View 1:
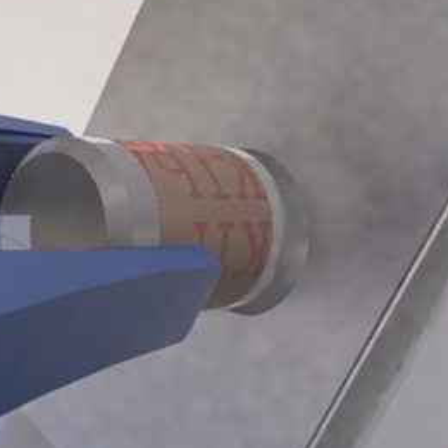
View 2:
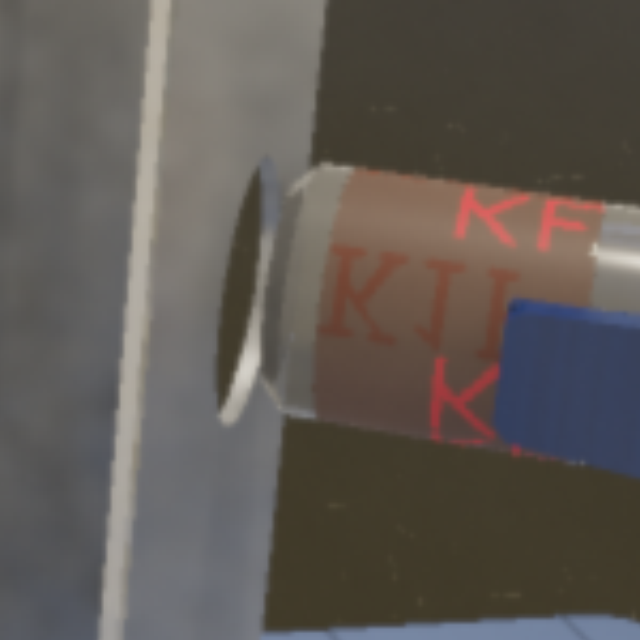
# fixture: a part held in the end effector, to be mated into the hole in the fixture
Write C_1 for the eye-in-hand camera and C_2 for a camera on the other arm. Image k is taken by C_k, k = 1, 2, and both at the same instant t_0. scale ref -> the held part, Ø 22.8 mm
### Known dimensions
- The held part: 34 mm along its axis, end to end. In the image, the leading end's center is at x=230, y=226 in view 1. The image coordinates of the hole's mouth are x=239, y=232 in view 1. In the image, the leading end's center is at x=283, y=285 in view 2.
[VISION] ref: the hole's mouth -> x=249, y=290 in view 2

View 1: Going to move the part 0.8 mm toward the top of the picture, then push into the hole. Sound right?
Not yet. That move goes the wrong way. Move the part 0.8 mm toward the bottom of the picture. Then push it straight in.
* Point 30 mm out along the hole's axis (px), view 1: x=90, y=236
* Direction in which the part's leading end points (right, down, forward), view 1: [0.59, 0.05, 0.81]
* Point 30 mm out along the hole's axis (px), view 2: x=581, y=342
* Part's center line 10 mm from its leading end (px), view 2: x=392, y=302
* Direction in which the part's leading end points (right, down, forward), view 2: [-0.97, -0.13, 0.21]
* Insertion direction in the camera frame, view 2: [-0.97, -0.13, 0.21]
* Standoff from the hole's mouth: 3.1 mm
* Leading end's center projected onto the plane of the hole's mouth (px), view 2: x=250, y=280
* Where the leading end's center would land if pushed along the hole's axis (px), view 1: x=243, y=226

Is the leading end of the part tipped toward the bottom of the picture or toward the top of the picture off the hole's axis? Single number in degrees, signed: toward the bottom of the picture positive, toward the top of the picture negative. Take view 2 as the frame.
0

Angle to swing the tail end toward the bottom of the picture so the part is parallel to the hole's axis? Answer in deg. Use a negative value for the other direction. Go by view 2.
0
